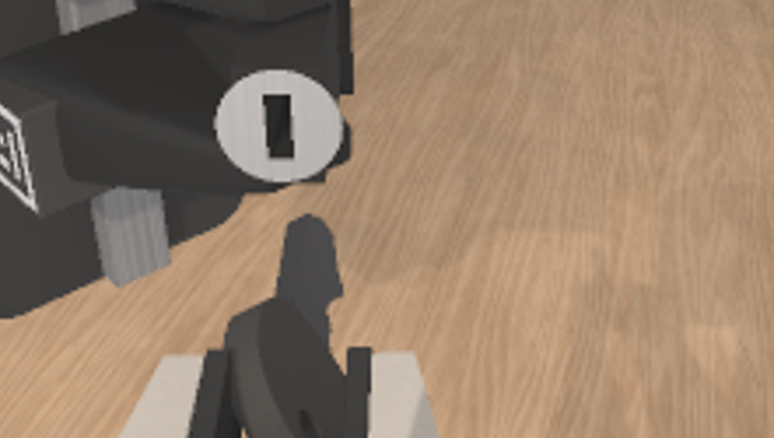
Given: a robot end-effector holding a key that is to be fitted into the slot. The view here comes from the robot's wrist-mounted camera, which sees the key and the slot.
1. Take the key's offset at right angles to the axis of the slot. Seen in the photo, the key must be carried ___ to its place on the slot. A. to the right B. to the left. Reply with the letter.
B
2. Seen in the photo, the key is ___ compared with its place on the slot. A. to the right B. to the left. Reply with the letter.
A
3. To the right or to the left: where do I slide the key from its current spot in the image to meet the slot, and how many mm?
To the left, 6.4 mm
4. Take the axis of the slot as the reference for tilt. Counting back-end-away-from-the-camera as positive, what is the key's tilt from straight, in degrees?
-5 degrees
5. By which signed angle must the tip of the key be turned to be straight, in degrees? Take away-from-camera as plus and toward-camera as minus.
-5°
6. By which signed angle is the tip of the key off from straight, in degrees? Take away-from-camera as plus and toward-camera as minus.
+5°
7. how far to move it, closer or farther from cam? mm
closer, 10.6 mm
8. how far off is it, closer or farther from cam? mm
farther, 10.6 mm
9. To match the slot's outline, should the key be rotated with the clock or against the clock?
with
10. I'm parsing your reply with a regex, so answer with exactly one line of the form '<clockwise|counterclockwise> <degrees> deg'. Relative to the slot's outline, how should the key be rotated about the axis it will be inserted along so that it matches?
clockwise 29 deg
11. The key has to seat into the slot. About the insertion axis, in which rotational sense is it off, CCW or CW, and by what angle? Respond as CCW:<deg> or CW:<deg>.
CCW:29
